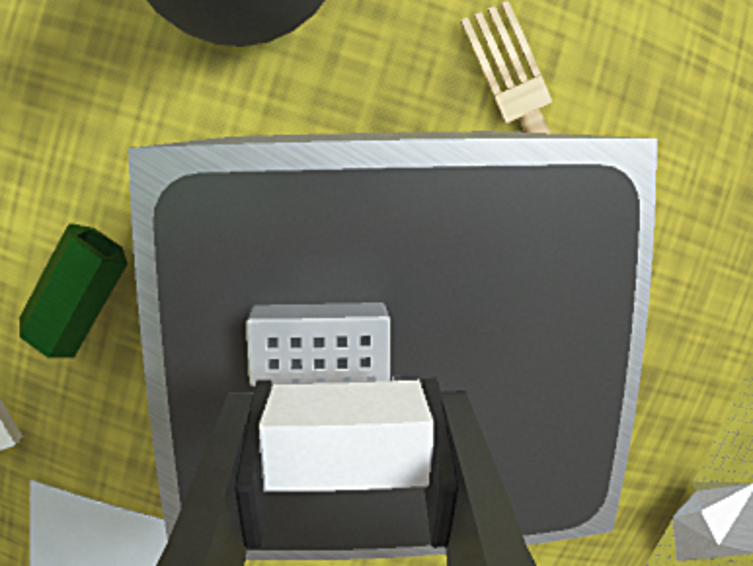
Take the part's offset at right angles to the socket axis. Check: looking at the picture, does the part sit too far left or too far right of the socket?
Too far right

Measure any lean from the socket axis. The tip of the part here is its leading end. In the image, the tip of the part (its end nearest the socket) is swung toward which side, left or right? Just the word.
right

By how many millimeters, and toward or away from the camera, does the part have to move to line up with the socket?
3 mm toward the camera.

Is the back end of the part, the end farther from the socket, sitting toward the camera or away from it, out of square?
Toward the camera

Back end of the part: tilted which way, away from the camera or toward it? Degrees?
Toward the camera, 4°
